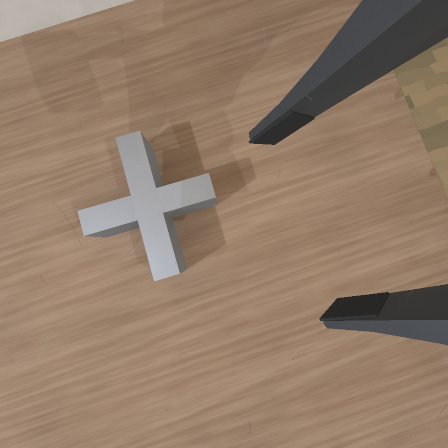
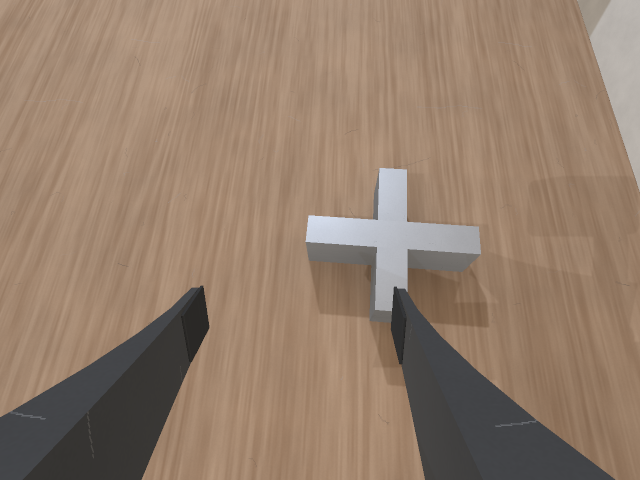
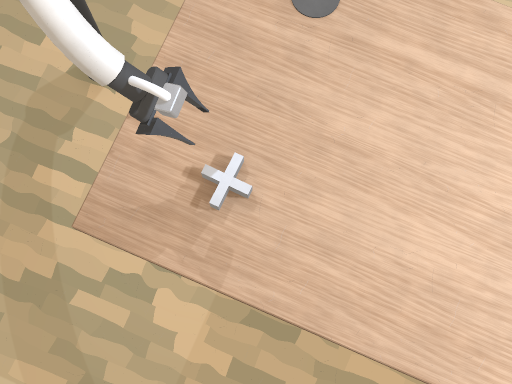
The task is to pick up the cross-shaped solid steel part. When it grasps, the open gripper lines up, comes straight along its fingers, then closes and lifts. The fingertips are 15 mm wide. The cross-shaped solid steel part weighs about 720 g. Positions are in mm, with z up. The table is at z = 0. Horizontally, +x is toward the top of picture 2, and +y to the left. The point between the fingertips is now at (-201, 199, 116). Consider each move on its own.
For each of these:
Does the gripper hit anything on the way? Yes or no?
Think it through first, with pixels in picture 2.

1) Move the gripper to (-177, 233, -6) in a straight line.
Path of the gripper's tip: (298, 307) to (261, 312)
Height above the table: 116 mm to -6 mm
After 117 mm, a finger hits the table at (311, 322).
Answer: Yes

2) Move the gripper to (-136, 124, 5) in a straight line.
Path of the gripper's tip: (298, 307) to (432, 242)
Height above the table: 116 mm to 5 mm
After 113 mm, a finger hits the cross-shaped solid steel part at (470, 253).
Answer: Yes

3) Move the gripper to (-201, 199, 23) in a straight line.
Path of the gripper's tip: (298, 307) to (313, 345)
Height above the table: 116 mm to 23 mm
Nothing is in the way.
Answer: No
